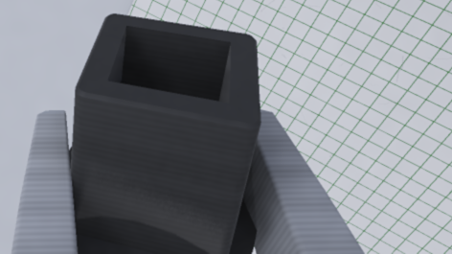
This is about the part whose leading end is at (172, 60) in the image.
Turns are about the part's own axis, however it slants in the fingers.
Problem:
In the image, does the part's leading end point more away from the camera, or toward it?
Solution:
toward
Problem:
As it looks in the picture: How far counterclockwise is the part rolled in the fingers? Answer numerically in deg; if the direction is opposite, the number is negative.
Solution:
-18.7
